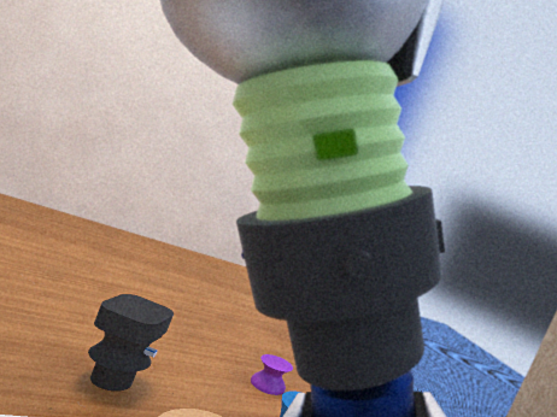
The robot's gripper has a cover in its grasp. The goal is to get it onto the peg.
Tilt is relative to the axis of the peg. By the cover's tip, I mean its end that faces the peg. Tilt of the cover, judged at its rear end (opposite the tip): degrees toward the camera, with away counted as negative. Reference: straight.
6°
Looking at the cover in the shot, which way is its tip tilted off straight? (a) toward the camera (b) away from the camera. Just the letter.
b
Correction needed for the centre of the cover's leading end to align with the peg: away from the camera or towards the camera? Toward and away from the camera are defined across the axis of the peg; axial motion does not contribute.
away
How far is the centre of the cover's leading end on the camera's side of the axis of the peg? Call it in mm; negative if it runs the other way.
+2.6
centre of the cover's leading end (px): [360, 355]
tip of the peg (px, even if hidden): [361, 368]
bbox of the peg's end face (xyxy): [318, 352, 403, 386]
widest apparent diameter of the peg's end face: 85 px
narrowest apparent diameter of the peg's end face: 33 px
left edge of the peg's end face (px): [318, 370]
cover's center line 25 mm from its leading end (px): [341, 245]
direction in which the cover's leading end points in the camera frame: [0.15, 0.96, 0.24]
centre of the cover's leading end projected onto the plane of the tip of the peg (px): [361, 372]
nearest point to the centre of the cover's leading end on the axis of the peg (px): [360, 351]
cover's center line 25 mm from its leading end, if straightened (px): [355, 242]
